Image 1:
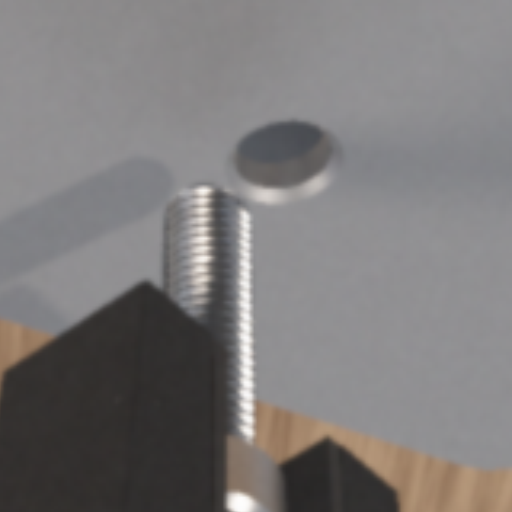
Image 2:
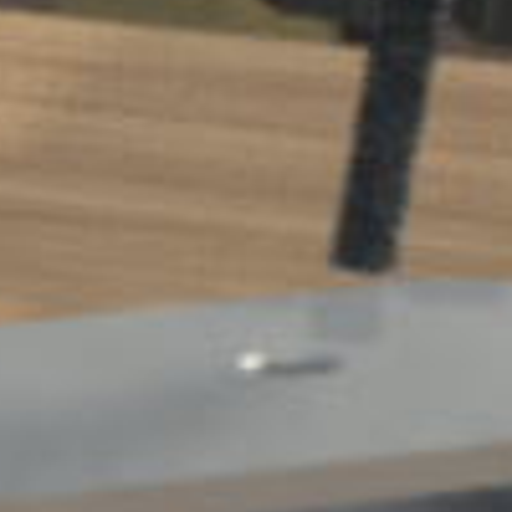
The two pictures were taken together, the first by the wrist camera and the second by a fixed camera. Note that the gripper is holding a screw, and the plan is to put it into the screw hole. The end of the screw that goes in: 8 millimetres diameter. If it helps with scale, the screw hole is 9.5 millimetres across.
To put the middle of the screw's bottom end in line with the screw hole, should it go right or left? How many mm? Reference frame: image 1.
8 mm right

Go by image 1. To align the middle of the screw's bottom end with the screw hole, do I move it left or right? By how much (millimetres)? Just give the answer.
8 mm right

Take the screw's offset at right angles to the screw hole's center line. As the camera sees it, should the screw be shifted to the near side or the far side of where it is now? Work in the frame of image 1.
the far side

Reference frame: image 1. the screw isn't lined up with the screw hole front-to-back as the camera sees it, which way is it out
forward, toward the camera

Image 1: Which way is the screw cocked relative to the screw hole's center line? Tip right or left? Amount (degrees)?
6 degrees right

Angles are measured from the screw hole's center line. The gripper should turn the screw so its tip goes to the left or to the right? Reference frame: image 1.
So the tip goes to the left.

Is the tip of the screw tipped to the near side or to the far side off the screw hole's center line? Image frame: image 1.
Far side

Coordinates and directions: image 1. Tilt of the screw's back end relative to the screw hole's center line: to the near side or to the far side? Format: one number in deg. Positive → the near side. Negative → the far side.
9

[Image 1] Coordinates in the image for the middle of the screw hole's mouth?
(284, 162)

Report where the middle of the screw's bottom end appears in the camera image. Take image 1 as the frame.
(207, 214)

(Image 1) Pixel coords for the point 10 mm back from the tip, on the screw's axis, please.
(206, 291)

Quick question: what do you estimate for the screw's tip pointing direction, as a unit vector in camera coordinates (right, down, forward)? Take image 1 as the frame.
[0.01, -0.55, 0.84]

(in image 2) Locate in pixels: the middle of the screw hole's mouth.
(292, 363)

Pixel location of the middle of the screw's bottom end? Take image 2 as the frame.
(360, 272)

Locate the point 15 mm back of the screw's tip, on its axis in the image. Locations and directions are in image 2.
(386, 132)

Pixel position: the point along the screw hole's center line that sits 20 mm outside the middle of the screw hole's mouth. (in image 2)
(291, 175)

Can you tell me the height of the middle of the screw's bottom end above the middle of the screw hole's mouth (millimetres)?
9

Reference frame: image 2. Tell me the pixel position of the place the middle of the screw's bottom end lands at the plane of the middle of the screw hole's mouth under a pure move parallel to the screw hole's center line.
(360, 351)

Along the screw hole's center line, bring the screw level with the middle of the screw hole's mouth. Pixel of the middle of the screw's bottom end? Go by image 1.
(196, 145)
